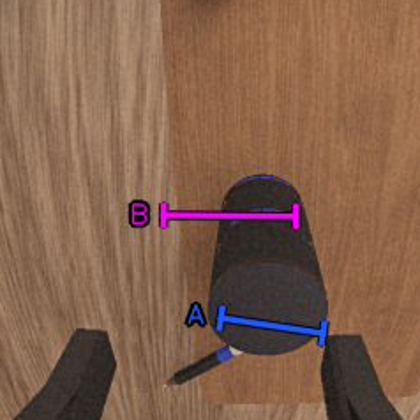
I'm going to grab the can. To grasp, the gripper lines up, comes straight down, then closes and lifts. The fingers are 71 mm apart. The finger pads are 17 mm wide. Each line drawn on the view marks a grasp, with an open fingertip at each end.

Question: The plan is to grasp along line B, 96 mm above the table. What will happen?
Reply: The fingers miss it, and close on air.
